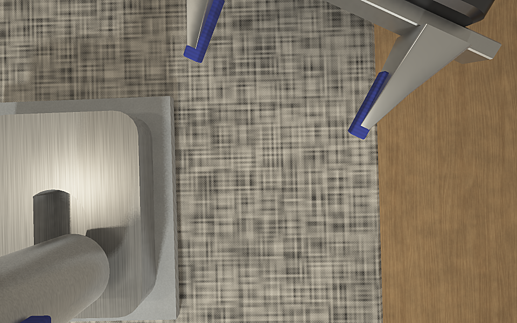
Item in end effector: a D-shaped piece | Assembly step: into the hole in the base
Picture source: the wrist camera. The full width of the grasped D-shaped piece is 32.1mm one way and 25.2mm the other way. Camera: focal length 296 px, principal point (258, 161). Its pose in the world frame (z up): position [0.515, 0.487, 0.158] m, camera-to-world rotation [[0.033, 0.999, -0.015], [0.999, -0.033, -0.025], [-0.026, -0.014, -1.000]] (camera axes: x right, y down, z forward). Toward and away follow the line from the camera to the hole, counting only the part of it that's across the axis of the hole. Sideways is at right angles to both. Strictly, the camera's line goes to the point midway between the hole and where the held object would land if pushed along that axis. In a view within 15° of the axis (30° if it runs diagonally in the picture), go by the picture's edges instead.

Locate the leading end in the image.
(72, 271)
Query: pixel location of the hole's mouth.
(53, 224)
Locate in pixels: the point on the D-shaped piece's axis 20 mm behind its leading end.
(37, 290)
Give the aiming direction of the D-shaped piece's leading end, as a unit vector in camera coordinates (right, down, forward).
[0.03, 0.01, 1.00]
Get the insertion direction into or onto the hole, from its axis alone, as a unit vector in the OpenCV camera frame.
[0.03, 0.01, 1.00]
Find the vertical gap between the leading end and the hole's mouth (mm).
9
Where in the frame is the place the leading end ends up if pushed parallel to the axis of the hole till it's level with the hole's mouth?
(85, 264)
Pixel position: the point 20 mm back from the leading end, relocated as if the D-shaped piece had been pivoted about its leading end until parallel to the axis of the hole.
(37, 290)
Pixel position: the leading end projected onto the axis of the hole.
(38, 228)
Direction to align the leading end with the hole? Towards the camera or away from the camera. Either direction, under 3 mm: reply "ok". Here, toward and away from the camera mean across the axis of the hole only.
away
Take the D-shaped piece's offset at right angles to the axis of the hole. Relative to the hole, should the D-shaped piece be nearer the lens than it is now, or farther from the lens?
Farther
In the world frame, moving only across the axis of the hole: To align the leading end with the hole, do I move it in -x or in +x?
-x
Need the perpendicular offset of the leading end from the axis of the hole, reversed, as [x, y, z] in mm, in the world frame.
[-18.7, -15.0, 0.0]
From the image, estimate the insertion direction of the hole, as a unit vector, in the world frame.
[0.00, 0.00, -1.00]
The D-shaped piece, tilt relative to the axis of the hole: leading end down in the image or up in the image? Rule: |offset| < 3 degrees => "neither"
neither
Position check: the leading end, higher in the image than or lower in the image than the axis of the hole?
lower
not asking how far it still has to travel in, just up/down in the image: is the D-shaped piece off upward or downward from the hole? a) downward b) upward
a
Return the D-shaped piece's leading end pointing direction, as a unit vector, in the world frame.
[0.00, 0.00, -1.00]
